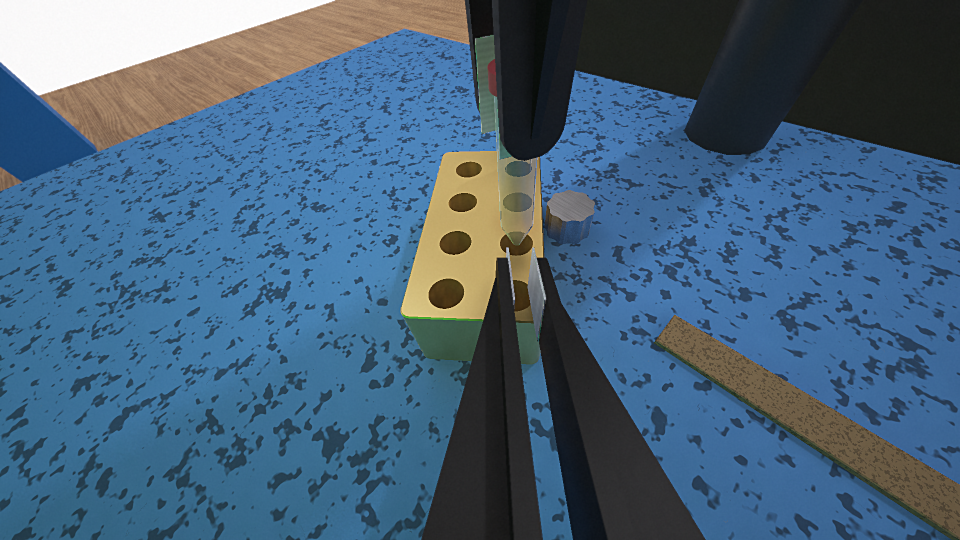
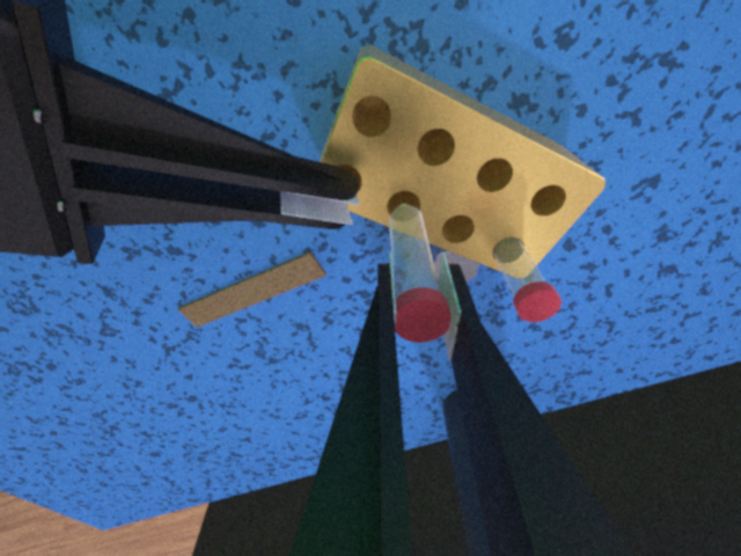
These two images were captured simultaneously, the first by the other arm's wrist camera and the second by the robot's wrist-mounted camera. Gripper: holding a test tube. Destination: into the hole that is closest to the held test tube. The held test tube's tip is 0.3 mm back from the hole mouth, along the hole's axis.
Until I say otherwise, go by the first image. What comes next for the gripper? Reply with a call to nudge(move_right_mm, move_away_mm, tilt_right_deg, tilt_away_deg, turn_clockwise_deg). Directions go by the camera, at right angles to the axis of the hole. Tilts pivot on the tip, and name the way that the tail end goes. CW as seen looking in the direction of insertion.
nudge(-0.1, 0.0, 0, 0, 0)
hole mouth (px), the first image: [516, 243]
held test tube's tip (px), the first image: [516, 242]
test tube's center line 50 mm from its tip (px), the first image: [517, 161]
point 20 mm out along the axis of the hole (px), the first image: [516, 215]
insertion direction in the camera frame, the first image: [0.08, 0.61, 0.79]
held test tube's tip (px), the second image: [403, 207]
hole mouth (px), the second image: [403, 206]
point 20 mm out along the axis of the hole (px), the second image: [406, 225]
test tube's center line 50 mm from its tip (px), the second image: [412, 261]
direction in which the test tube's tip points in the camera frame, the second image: [0.00, -0.60, 0.80]
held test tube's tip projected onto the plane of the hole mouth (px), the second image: [403, 206]
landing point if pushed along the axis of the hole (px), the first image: [516, 243]
